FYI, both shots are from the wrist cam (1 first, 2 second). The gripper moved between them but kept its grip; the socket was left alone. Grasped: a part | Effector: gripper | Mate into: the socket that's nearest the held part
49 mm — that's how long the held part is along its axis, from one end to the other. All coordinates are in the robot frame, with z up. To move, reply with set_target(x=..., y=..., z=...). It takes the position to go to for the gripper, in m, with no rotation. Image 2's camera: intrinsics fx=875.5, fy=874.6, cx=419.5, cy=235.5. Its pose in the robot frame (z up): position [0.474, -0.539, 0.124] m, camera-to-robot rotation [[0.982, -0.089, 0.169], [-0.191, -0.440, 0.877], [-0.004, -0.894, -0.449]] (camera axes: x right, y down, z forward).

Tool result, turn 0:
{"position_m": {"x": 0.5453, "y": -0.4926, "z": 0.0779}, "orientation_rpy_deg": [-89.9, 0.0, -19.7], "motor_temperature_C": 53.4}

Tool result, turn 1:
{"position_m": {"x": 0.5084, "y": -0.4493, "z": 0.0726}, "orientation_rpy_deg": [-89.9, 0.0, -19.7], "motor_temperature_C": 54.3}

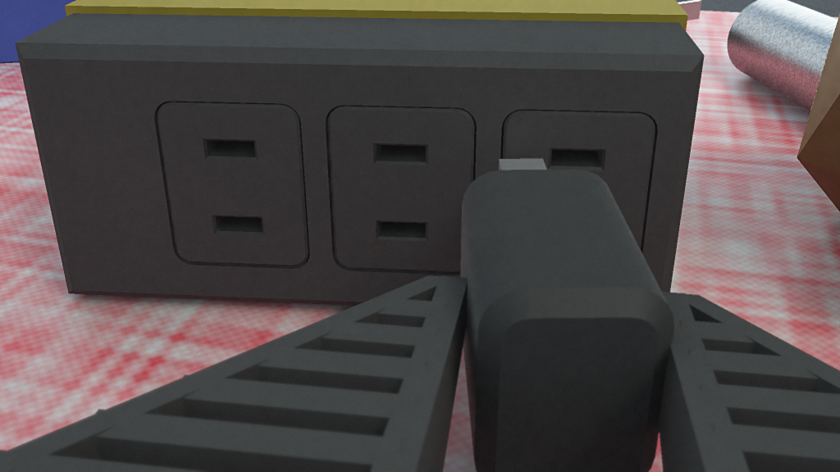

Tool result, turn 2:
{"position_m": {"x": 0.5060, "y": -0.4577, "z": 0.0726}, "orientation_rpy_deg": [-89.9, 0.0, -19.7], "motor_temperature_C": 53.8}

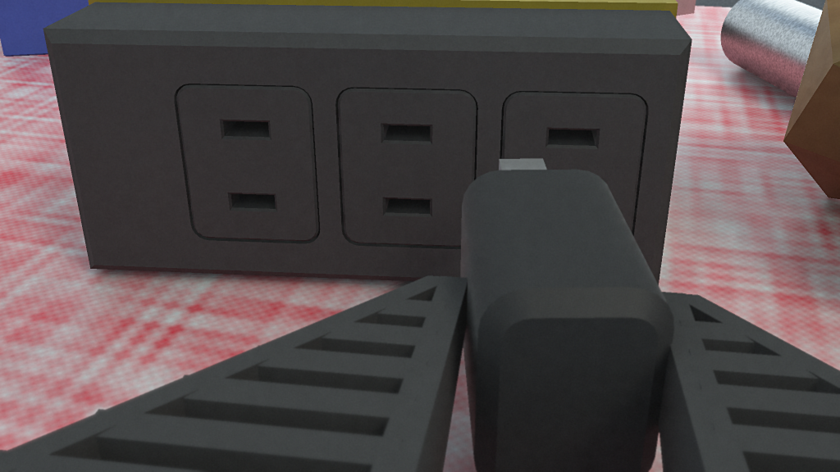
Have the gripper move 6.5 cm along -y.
set_target(x=0.5060, y=-0.5227, z=0.0726)

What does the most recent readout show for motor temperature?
53.8 C
